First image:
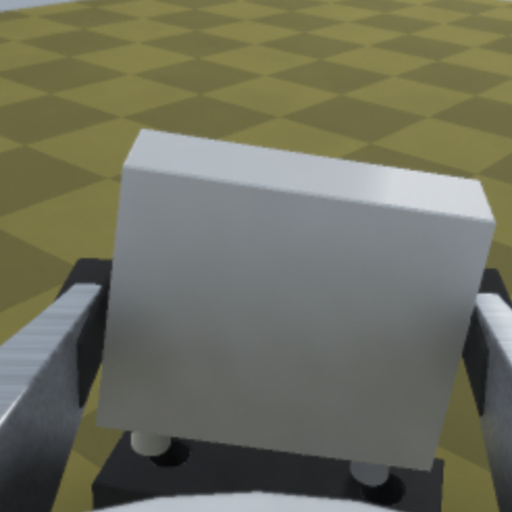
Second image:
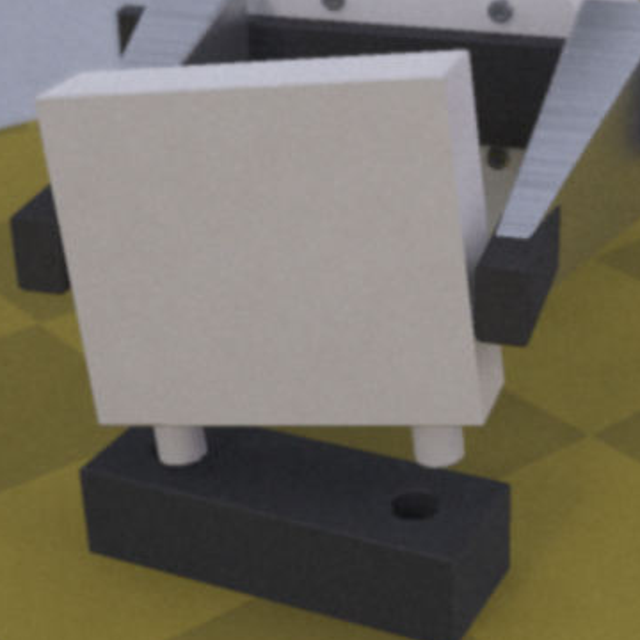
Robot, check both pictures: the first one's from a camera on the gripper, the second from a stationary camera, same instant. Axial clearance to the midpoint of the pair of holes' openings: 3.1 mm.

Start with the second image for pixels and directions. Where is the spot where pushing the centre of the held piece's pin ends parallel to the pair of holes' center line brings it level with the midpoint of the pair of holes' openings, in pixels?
(310, 474)
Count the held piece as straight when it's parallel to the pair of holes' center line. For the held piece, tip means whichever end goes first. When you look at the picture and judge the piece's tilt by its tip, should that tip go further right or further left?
The tip should go further left.
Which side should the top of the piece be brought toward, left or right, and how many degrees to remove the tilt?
Right, 5°
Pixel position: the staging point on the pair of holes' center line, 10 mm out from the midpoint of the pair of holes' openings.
(289, 421)
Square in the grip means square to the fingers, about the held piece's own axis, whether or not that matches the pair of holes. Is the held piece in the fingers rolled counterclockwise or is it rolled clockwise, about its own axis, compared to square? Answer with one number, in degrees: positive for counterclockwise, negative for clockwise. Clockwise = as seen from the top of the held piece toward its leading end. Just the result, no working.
0
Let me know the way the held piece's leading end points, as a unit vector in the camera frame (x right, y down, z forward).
[0.11, 0.94, 0.33]
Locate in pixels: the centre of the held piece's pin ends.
(309, 457)
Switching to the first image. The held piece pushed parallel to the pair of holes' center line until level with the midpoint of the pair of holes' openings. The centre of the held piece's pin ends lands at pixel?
(259, 471)
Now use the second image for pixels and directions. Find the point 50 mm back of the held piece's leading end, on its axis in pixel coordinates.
(263, 160)
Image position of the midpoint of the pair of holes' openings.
(292, 474)
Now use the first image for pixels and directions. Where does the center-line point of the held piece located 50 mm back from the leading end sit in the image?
(300, 239)
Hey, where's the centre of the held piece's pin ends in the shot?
(260, 458)
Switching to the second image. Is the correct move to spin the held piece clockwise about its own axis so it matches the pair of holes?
Yes
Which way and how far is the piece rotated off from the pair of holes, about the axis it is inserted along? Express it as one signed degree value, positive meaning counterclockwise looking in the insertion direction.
+11°
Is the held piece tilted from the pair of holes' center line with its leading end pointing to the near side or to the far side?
Near side
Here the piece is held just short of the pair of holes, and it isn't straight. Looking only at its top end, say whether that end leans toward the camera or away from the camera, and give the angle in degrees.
Away from the camera, 6°
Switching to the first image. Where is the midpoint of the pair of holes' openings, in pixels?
(274, 469)
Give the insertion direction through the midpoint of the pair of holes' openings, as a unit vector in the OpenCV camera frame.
[-0.05, 0.97, 0.25]
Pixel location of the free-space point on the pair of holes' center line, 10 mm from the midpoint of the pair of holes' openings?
(275, 426)
